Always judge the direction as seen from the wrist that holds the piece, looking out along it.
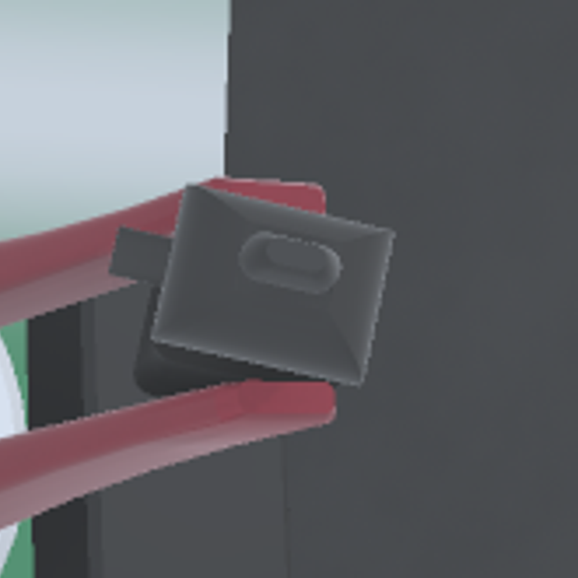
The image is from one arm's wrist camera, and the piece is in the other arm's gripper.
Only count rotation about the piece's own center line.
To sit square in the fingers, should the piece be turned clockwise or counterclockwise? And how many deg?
clockwise, 14.5 deg
